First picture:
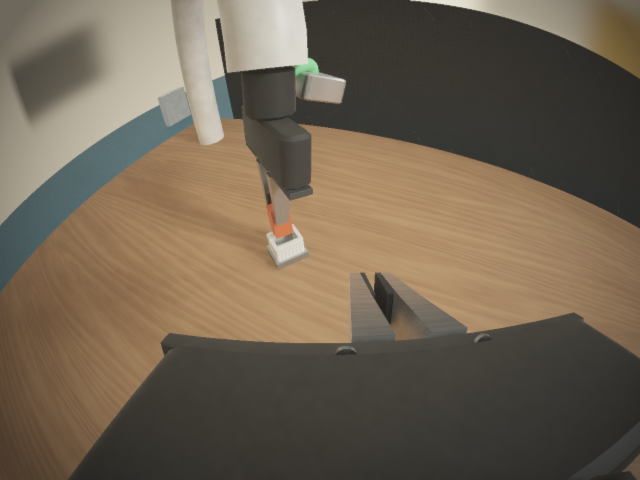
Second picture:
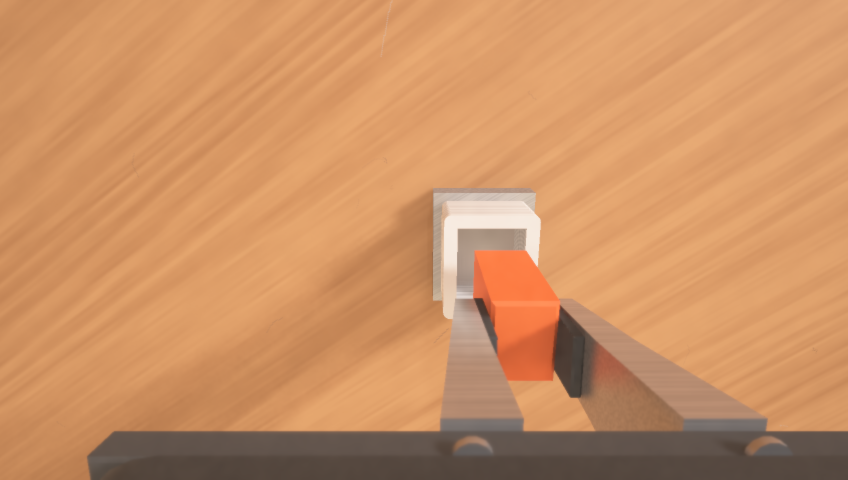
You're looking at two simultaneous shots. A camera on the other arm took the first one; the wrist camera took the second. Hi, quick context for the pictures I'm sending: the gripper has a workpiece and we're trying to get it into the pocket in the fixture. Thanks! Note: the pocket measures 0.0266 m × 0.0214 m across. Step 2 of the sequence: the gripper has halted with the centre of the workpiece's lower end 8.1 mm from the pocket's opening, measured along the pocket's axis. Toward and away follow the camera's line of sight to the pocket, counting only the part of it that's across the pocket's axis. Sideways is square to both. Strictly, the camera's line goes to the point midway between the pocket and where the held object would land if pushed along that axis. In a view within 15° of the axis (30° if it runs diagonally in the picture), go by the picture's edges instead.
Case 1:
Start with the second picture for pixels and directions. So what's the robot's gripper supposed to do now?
It's lined up and straight, so slide it straight in.
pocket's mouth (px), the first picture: (284, 236)
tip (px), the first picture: (282, 232)
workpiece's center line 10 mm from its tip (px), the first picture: (281, 225)
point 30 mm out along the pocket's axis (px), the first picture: (280, 216)
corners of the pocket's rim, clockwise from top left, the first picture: (270, 234), (290, 226), (298, 237), (277, 246)
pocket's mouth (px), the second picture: (490, 268)
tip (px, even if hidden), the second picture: (498, 281)
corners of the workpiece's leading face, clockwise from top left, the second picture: (477, 252), (522, 252), (519, 309), (475, 309)
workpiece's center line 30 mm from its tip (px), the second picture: (516, 327)
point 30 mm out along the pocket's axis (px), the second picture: (506, 308)
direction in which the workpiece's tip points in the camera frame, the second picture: [0.00, -0.28, 0.96]
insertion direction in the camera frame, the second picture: [0.00, -0.29, 0.96]
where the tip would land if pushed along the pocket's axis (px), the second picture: (494, 272)
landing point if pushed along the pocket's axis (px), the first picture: (283, 237)
